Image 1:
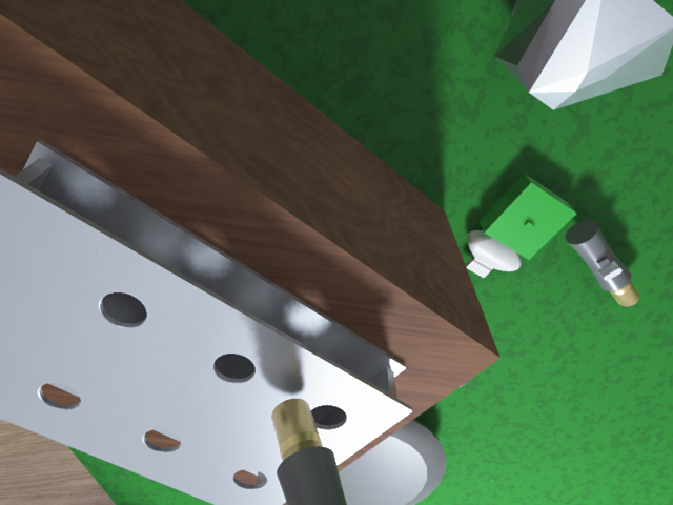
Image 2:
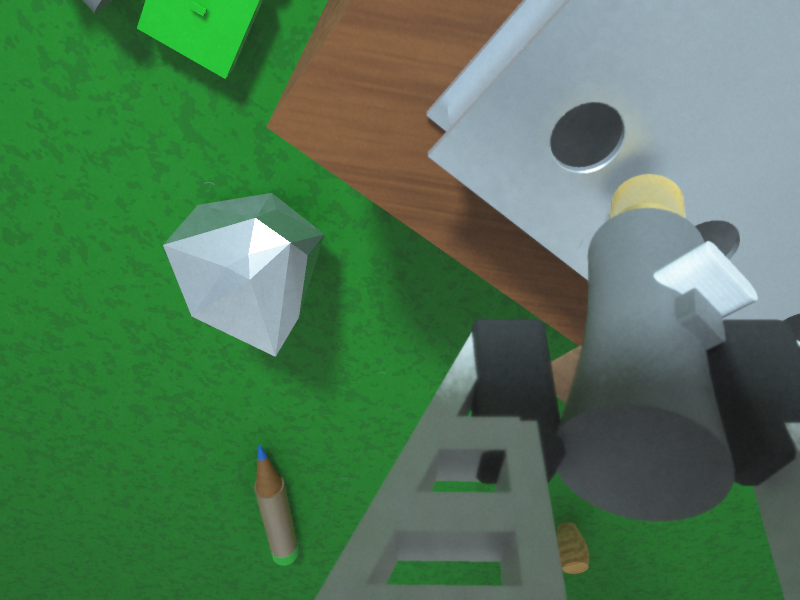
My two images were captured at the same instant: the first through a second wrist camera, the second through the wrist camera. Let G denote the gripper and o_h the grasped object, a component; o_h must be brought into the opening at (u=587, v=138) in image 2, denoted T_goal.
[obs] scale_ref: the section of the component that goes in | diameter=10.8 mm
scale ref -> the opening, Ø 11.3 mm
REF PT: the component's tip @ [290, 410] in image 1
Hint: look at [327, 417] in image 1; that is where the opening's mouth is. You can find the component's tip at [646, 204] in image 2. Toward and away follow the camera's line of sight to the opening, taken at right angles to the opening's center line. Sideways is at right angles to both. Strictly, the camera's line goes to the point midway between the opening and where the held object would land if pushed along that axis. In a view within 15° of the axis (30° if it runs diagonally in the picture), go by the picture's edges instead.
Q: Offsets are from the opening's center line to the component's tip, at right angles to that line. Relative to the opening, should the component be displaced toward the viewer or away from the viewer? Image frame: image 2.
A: Toward the viewer
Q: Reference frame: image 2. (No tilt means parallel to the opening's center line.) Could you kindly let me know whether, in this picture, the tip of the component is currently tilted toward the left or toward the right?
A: The tip is tilted toward the right.
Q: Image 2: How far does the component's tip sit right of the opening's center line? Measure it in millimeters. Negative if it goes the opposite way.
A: 2.7
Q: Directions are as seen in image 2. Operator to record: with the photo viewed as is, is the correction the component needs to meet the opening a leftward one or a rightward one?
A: Leftward
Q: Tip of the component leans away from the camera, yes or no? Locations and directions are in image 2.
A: Yes
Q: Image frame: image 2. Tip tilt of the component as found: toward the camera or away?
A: As found, the tip is tilted 14° away from the camera.
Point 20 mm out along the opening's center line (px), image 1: [325, 482]
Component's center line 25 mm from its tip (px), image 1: [315, 497]
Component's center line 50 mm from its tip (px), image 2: [638, 438]
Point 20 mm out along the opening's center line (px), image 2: [623, 204]
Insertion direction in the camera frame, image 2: [0.01, -0.63, 0.77]
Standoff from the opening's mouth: 4.6 mm
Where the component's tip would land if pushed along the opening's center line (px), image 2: [638, 190]
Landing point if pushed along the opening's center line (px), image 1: [291, 397]
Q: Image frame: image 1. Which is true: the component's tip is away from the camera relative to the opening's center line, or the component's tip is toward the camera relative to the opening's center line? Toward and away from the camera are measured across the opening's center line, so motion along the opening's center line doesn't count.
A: Toward
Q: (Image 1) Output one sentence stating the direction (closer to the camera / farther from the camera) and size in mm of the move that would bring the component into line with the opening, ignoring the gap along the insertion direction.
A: Move it 8.2 mm farther from the camera.
